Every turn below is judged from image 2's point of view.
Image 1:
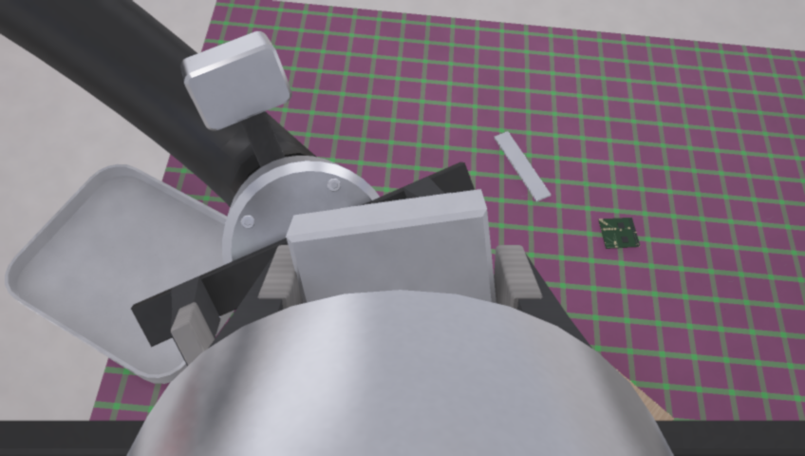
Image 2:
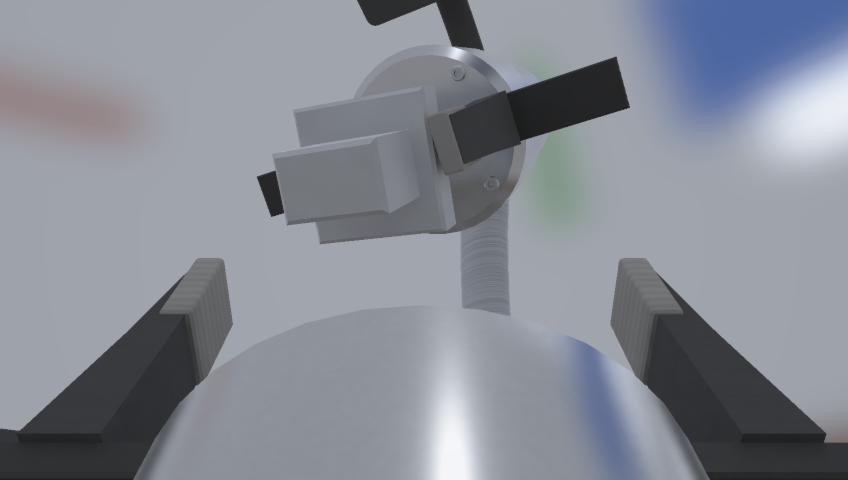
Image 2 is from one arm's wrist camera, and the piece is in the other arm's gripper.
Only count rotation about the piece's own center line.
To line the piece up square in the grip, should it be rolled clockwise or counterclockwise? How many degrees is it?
counterclockwise, 8.6°

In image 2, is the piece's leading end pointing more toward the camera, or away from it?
toward

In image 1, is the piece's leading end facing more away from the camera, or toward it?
away
